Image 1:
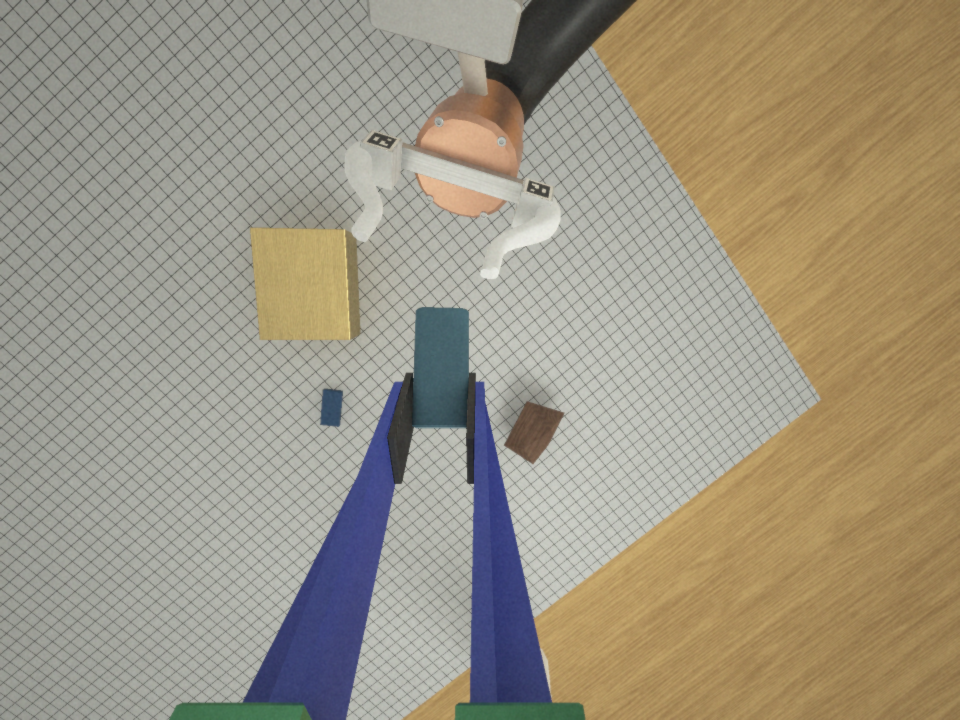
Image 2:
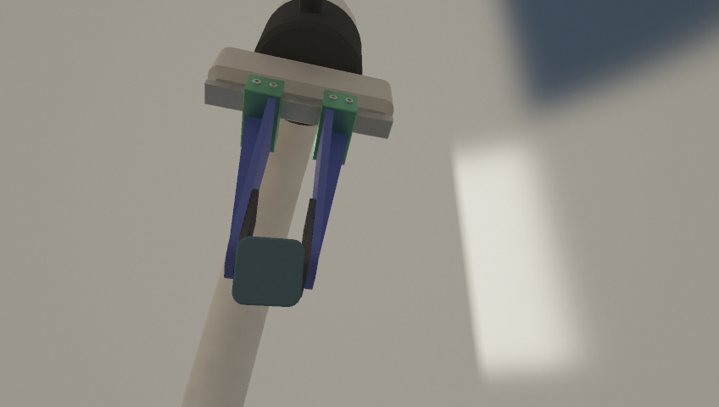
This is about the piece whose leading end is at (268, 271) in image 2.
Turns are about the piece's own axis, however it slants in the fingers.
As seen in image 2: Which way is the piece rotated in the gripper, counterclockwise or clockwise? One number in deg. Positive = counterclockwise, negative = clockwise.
4

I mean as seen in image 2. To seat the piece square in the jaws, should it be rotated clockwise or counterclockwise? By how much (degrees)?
Clockwise, 4°

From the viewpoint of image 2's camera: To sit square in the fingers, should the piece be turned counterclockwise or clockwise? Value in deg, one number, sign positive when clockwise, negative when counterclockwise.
4
